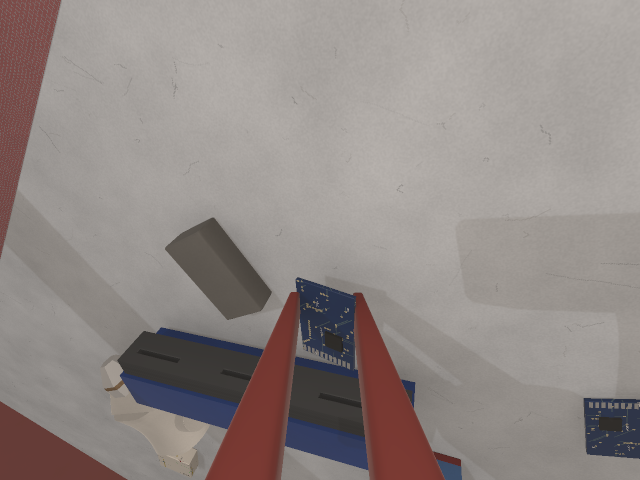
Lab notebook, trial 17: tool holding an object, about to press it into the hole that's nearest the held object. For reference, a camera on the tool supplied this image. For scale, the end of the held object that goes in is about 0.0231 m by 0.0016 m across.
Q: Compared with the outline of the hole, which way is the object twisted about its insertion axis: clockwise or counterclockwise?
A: It's twisted clockwise.
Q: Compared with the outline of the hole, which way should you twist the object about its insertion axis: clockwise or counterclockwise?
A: Twist it counterclockwise.
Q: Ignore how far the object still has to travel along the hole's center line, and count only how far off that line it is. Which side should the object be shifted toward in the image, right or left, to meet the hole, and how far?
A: Right, 7.2 mm
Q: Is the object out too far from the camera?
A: Yes
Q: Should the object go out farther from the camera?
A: No
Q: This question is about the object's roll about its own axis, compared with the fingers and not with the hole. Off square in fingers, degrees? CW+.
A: +27°
